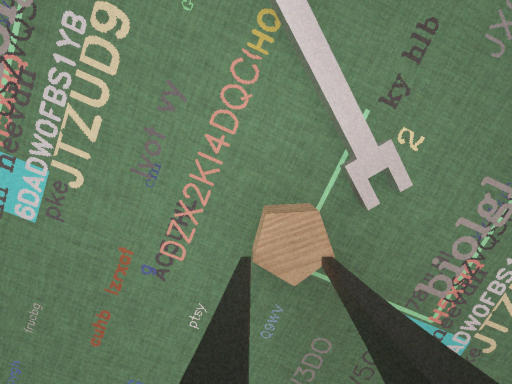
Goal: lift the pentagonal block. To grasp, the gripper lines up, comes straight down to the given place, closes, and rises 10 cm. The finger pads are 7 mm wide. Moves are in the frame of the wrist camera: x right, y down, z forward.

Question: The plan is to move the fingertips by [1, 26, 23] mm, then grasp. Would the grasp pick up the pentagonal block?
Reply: No.
